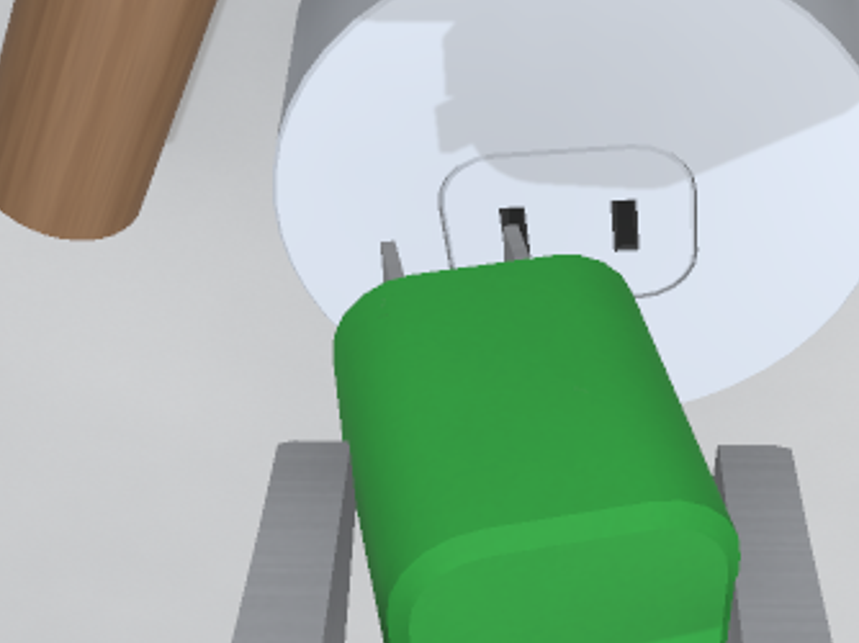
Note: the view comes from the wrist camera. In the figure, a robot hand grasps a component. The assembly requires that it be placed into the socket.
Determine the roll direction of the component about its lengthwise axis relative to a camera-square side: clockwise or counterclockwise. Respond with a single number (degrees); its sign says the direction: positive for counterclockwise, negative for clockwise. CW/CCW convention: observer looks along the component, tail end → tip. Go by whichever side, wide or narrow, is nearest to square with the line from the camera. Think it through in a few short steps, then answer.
Across its tip, its midline runs from (381, 265) to (517, 247)
Square to the camera, that would run from (384, 276) to (515, 236)
So it's rolled about 12° clockwise
Answer: -12

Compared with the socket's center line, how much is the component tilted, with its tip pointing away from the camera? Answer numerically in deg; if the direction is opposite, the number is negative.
7

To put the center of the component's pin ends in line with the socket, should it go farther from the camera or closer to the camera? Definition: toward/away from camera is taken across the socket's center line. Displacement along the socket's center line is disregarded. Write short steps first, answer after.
Tip at (450, 256), socket at (569, 229)
Gap along the axis ≈ 16.3 mm
Pushed straight in, it lands at (455, 154)
Its miss has a component of 72.4 px closer to the camera
Scale that way ≈ 6.85 px/mm
Offset = 72.4 / 6.85 = 10.6 mm
Answer: farther

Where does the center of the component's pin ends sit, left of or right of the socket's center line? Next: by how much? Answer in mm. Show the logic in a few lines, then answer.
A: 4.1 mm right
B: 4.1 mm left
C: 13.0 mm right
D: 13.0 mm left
Tip at (450, 256), socket at (569, 229)
Gap along the axis ≈ 16.3 mm
Pushed straight in, it lands at (455, 154)
Its miss has a component of 115.7 px left
Scale that way ≈ 8.91 px/mm
Offset = 115.7 / 8.91 = 13.0 mm
Answer: D

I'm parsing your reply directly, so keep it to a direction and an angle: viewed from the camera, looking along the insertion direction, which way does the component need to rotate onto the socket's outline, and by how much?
counterclockwise 6°

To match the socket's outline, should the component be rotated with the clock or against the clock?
against

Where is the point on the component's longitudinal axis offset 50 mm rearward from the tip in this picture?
(560, 610)

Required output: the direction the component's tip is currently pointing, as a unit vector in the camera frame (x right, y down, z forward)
[-0.22, -0.68, 0.70]

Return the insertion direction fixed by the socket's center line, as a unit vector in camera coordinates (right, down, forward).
[0.00, -0.78, 0.63]

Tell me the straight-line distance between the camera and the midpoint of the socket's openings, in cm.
18.9 cm
